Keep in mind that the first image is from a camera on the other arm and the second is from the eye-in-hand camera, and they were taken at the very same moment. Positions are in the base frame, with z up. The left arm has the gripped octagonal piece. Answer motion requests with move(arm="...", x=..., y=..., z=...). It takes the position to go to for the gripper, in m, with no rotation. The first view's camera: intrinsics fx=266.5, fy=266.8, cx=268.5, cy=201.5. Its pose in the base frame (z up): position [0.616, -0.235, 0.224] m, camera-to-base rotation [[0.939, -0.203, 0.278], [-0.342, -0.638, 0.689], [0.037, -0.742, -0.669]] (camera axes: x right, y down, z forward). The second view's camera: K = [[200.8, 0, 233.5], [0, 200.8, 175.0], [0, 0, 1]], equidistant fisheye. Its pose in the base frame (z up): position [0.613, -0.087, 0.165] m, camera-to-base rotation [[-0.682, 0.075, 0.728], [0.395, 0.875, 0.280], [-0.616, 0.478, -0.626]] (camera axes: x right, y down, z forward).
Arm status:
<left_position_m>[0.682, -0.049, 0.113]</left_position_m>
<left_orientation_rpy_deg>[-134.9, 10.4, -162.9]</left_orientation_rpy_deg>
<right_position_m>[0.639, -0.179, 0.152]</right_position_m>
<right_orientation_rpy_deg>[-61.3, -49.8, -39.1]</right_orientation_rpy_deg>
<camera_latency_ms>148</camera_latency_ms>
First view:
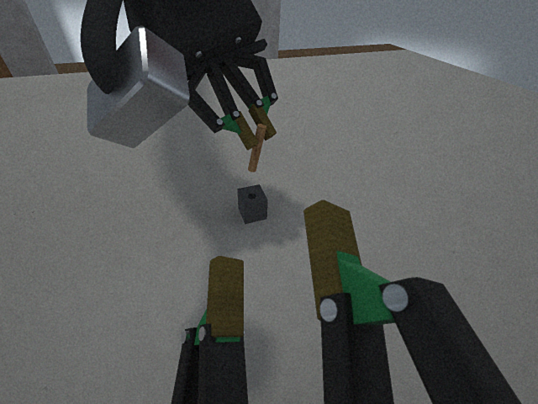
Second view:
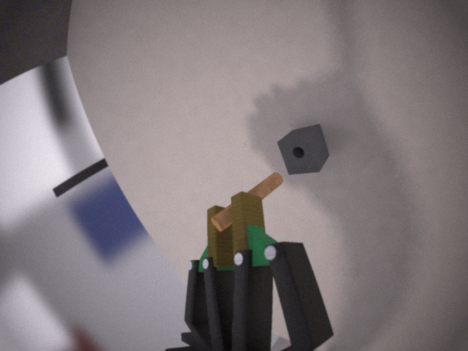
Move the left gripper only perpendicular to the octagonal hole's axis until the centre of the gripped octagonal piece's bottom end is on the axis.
move(arm="left", x=0.681, y=-0.052, z=0.113)
